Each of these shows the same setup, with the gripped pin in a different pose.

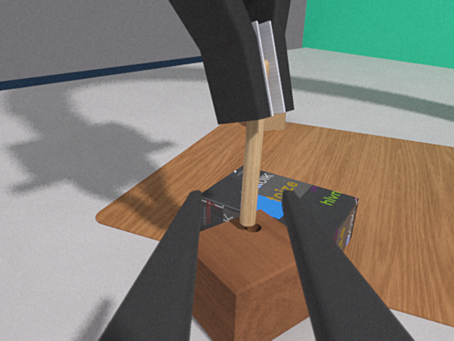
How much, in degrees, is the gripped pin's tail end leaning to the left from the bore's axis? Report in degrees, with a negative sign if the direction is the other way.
-1
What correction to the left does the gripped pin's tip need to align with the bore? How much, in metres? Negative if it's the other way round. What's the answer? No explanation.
-0.0028
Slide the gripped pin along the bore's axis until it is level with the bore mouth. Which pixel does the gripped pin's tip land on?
(247, 228)

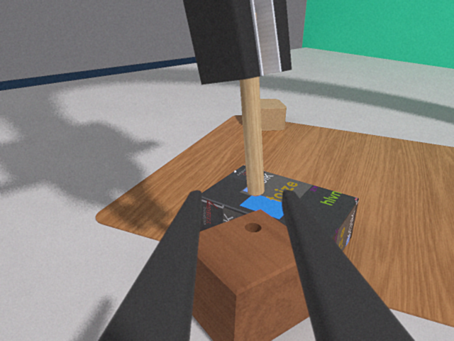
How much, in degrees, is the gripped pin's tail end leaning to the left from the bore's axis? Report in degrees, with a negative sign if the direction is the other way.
6
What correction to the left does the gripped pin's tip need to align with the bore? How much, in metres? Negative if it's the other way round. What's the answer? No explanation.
0.0003
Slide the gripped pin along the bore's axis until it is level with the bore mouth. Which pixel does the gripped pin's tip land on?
(253, 234)

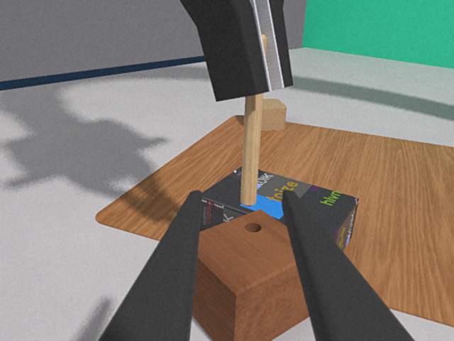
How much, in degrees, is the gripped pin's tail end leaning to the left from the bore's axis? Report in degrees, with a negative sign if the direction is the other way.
0
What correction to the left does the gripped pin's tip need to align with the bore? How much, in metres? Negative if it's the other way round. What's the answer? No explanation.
-0.0030
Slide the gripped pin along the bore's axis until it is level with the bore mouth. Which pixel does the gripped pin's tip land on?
(246, 224)

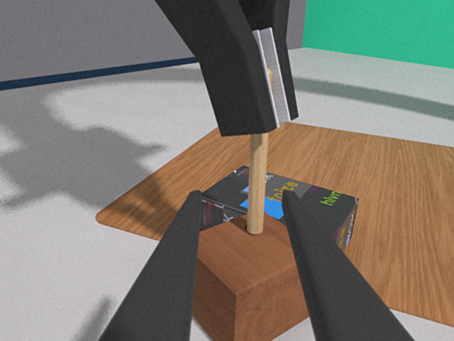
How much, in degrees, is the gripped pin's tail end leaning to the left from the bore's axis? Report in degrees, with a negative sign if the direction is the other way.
1
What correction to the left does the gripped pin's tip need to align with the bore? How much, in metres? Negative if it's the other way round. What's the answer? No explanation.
0.0009
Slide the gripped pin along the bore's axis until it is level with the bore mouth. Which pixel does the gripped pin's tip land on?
(254, 232)

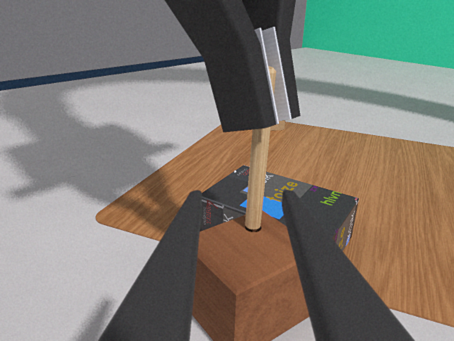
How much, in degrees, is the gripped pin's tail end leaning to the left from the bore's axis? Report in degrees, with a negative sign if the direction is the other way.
-1
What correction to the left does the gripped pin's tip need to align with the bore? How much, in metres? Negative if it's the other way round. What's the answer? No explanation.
-0.0002
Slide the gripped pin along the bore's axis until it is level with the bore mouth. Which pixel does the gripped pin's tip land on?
(252, 227)

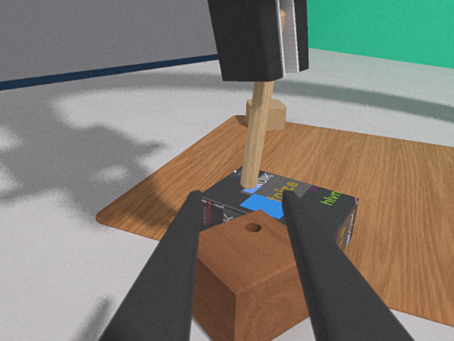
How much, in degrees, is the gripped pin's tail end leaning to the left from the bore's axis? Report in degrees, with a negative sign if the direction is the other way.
-5
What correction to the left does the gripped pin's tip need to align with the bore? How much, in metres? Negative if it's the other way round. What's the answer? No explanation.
-0.0033
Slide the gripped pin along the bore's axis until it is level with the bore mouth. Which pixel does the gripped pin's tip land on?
(245, 228)

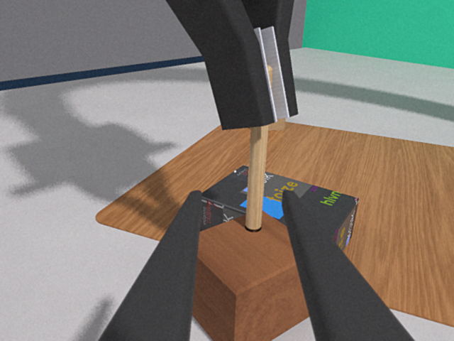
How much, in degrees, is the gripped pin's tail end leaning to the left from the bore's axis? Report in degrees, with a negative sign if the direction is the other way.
0
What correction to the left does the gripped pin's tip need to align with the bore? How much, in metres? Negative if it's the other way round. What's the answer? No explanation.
0.0000
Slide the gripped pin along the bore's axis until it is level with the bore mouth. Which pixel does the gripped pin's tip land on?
(253, 227)

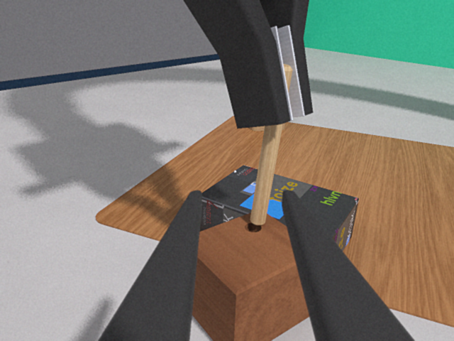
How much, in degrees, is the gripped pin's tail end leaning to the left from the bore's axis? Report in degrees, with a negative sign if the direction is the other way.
-5
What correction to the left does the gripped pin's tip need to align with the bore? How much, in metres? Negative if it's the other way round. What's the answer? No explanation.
0.0018
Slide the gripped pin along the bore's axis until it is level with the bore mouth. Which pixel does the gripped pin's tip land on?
(257, 224)
